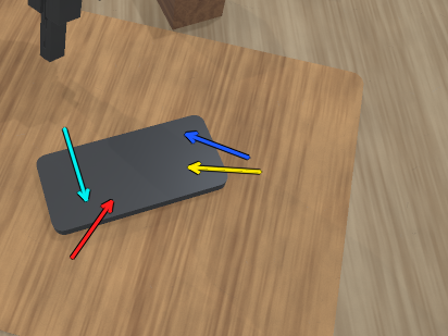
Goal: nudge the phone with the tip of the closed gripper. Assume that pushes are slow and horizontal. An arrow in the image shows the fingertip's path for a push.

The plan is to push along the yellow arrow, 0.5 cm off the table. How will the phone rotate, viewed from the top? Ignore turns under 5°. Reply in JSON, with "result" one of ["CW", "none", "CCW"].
{"result": "none"}
